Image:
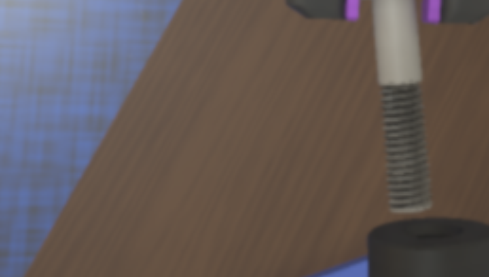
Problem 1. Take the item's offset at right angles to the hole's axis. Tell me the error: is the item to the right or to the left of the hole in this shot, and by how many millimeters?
To the left, 3 millimeters
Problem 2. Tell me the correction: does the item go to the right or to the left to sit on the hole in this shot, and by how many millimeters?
To the right, 3 millimeters
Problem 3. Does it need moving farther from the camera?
Yes.
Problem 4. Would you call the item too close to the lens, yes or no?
Yes
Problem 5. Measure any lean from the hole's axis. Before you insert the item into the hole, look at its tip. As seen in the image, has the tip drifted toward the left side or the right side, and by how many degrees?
The right side, 4 degrees
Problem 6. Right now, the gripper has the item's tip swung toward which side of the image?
Right
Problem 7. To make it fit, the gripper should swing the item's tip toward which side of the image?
Left
